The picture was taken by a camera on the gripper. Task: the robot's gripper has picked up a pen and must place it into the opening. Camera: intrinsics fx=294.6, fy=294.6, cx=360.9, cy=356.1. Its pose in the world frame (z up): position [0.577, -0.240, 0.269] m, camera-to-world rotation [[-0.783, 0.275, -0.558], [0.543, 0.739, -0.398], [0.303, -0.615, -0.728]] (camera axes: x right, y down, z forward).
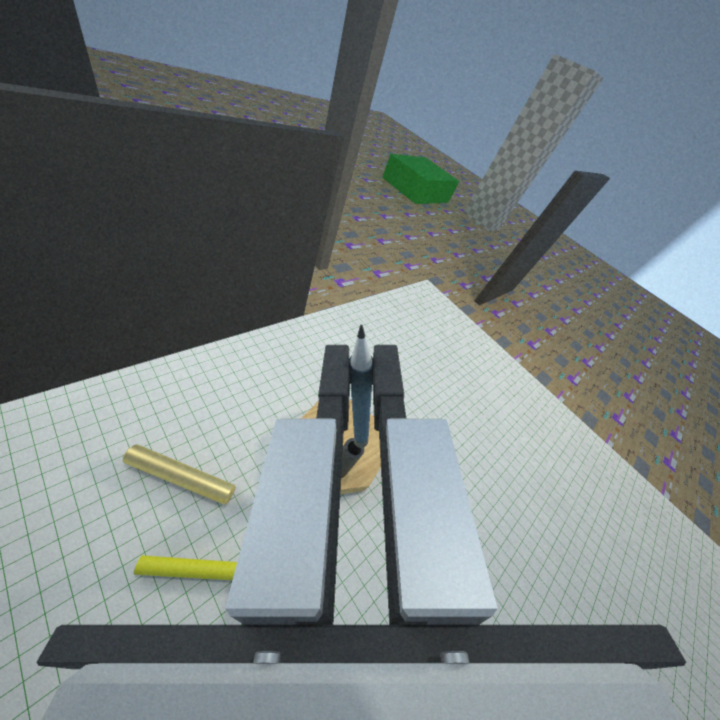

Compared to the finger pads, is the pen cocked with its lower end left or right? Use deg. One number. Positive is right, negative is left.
0
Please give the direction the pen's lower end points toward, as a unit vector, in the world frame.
[-0.32, 0.06, -0.94]
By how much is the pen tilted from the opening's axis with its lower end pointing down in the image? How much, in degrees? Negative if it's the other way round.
-8
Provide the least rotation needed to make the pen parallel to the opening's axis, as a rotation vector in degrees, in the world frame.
[-4, -19, 0]
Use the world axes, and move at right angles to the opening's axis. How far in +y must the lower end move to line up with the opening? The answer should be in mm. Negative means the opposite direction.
-1
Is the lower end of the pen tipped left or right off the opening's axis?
right
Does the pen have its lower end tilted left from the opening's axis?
no
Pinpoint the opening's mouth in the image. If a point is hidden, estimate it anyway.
(354, 447)
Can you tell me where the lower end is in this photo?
(361, 441)
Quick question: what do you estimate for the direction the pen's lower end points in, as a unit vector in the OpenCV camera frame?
[0.00, 0.54, 0.84]
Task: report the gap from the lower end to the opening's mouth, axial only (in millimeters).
13
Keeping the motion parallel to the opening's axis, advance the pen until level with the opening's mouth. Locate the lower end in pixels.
(356, 448)
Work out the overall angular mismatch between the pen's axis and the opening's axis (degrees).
19
